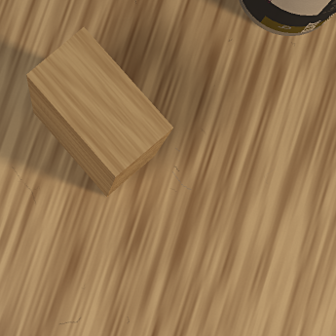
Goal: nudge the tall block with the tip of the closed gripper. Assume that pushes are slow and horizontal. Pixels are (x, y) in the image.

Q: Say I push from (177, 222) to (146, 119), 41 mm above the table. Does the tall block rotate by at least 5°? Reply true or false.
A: true
